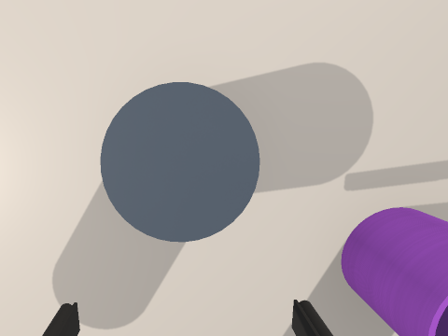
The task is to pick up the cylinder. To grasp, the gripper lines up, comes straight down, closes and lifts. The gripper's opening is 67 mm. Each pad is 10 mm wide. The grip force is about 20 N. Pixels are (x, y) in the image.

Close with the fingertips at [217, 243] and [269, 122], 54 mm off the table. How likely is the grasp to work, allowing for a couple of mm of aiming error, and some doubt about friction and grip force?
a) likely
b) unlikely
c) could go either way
b
